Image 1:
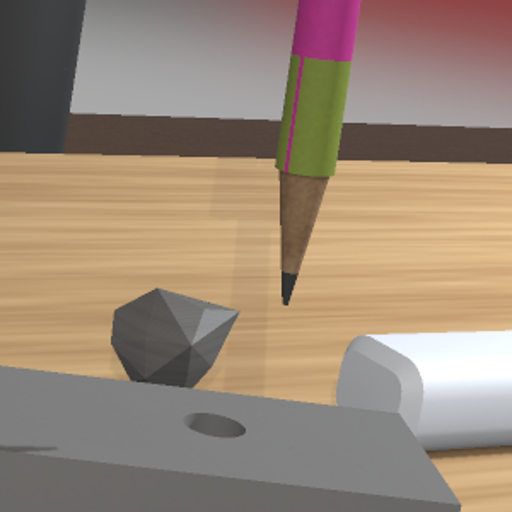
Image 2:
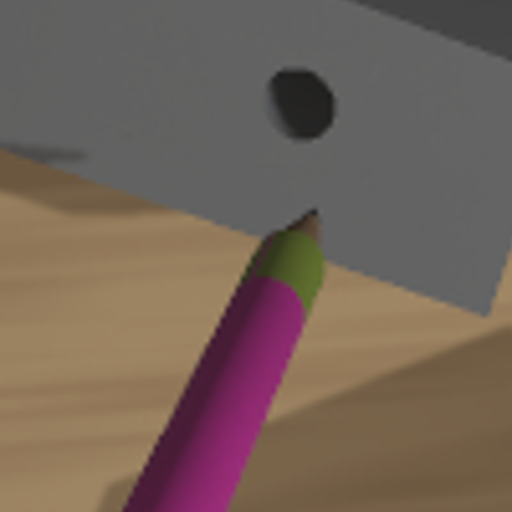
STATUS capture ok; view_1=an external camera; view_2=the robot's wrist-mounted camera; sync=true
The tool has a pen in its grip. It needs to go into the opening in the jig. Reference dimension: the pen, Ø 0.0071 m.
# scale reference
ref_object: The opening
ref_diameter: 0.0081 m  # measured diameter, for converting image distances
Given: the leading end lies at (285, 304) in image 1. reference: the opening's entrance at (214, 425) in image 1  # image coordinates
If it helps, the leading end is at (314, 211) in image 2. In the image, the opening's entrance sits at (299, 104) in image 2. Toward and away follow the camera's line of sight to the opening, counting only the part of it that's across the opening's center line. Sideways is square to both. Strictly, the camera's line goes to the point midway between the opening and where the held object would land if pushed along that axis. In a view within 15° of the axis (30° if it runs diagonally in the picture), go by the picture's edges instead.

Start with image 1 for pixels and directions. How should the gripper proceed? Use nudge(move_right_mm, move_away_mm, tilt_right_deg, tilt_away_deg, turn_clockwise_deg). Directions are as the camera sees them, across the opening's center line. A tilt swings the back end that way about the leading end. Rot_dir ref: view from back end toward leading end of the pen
nudge(-6.0, 2.8, 2, -1, 0)
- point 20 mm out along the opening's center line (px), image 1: (240, 276)
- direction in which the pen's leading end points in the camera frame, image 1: [-0.10, 0.97, 0.22]
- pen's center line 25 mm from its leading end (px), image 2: (277, 292)
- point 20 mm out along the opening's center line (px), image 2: (273, 164)
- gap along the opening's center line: 18.3 mm
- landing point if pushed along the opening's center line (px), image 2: (335, 155)
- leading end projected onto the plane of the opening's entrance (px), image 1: (260, 442)
